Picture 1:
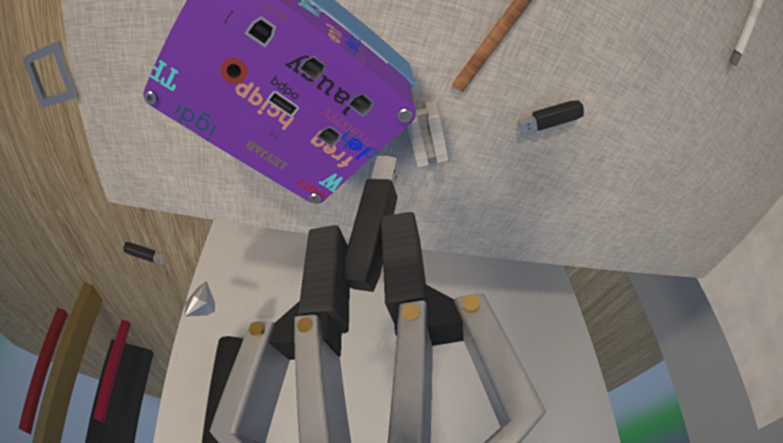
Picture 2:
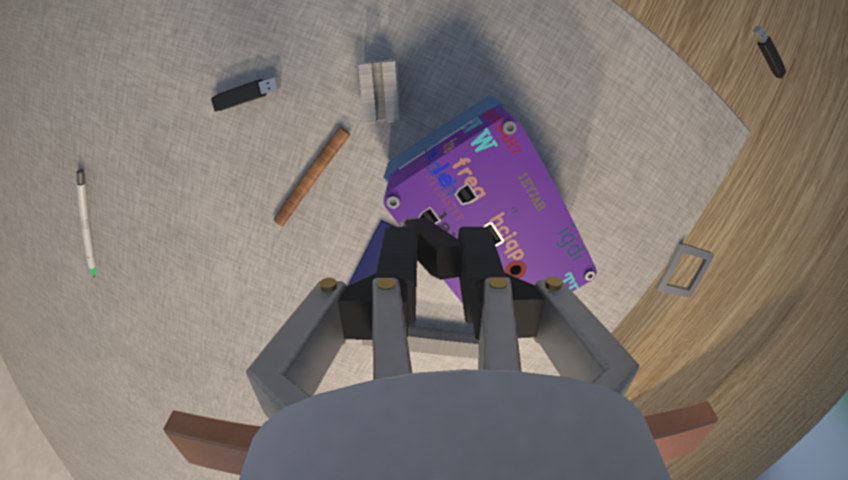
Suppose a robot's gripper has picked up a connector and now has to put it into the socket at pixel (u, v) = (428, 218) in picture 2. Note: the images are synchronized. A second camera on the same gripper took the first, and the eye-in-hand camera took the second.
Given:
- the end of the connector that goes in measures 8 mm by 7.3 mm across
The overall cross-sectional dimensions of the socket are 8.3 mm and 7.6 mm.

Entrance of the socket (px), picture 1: [361, 104]
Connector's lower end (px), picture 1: [388, 162]
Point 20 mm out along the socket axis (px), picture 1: [360, 127]
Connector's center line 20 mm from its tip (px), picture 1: [377, 206]
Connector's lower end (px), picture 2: [409, 226]
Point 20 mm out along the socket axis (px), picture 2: [428, 236]
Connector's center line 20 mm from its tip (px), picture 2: [422, 238]
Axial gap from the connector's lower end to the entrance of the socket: 32 mm
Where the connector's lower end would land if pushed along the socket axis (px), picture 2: [411, 198]
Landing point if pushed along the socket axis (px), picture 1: [385, 120]
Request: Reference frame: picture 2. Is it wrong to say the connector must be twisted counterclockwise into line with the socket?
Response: No
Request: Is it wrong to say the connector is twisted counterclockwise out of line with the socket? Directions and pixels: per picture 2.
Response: Yes
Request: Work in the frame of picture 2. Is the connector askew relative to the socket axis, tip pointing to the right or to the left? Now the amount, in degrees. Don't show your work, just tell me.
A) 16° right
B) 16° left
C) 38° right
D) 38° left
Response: B
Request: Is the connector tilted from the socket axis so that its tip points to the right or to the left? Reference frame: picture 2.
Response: Left
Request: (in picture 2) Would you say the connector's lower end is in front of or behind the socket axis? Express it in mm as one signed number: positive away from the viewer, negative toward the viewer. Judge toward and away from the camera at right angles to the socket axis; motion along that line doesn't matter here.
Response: -11
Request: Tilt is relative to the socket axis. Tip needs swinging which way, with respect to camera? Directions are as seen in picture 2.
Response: Toward the camera.
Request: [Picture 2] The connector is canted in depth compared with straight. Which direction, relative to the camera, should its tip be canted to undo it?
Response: Toward the camera
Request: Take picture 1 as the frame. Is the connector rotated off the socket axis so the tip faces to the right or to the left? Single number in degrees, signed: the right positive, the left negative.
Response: 14
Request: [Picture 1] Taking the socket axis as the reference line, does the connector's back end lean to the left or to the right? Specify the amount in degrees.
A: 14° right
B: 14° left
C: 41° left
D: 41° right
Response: B
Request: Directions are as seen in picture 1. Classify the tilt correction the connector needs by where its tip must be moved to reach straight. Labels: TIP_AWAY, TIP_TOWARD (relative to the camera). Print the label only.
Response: TIP_AWAY
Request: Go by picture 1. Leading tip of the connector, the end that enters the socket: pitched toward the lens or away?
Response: Toward the lens
